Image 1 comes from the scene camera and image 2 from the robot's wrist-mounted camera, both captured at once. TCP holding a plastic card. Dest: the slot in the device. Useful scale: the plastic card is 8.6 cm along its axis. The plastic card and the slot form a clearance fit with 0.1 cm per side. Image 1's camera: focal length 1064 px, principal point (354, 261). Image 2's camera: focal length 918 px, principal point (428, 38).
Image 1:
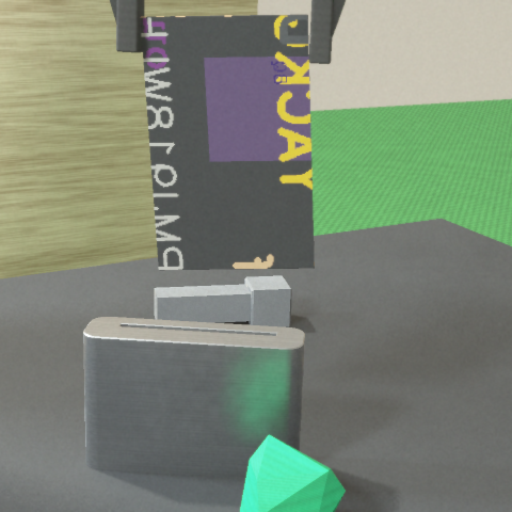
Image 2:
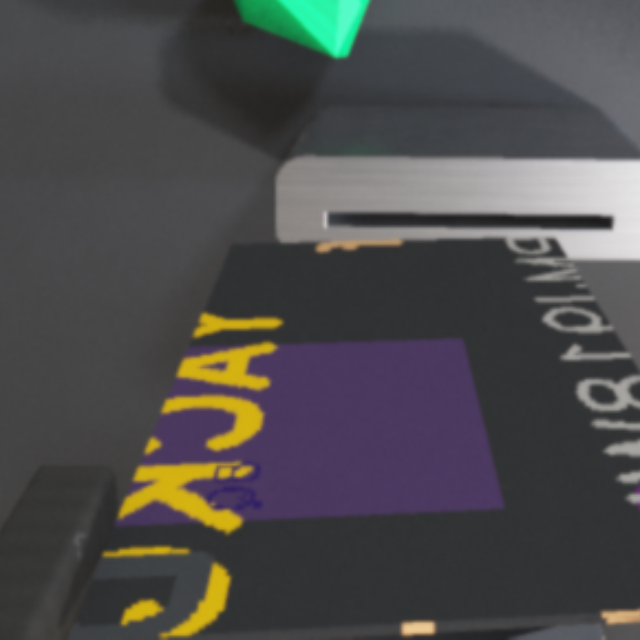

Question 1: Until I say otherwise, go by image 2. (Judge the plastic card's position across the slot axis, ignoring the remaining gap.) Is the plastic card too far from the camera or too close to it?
Too close to the camera, by 5 mm.
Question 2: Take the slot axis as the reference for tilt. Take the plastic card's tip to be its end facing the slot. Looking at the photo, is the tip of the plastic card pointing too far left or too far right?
It's pointing too far left.
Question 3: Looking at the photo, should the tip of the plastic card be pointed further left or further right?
It should be pointed further right.
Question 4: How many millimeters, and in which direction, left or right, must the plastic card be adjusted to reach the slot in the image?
13 mm, right
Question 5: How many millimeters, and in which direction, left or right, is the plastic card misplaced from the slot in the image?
13 mm, left
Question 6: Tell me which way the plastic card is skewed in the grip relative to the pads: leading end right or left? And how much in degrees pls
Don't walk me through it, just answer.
4° left
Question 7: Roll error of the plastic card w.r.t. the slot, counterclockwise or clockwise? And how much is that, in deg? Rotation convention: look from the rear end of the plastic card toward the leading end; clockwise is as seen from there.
1° counterclockwise
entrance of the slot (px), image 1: (198, 329)
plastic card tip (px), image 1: (236, 269)
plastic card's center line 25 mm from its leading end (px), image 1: (233, 199)
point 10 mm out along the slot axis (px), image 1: (198, 303)
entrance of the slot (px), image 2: (469, 221)
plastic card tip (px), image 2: (395, 242)
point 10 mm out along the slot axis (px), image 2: (471, 238)
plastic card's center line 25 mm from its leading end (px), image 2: (401, 301)
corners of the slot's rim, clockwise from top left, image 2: (326, 212), (612, 216), (612, 230), (326, 226)
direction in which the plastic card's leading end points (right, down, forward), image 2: [-0.07, -0.12, 0.99]
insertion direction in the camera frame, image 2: [0.00, -0.12, 0.99]
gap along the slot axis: 25 mm
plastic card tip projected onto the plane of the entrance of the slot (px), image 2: (399, 198)
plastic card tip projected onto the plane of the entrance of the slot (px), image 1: (234, 336)
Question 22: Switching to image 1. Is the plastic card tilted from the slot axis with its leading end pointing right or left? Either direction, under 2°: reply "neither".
right
